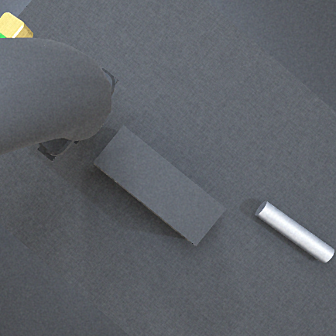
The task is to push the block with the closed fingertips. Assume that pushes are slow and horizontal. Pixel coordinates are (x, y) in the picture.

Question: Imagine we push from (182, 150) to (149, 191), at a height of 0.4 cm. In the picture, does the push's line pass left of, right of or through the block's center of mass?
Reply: Through it

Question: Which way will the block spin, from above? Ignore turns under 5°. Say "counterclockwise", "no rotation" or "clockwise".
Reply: no rotation
